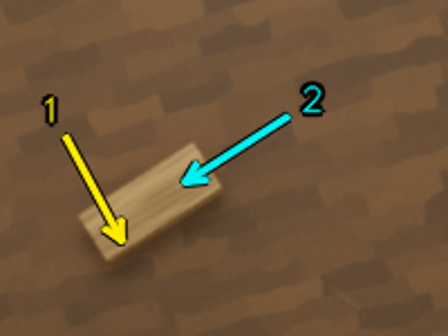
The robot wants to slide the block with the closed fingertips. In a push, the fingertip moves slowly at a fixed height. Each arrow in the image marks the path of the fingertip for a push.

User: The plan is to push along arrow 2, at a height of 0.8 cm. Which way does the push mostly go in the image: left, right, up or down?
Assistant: left

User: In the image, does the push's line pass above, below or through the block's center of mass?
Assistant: Through it

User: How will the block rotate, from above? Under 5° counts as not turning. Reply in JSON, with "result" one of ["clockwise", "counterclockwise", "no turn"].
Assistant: {"result": "no turn"}
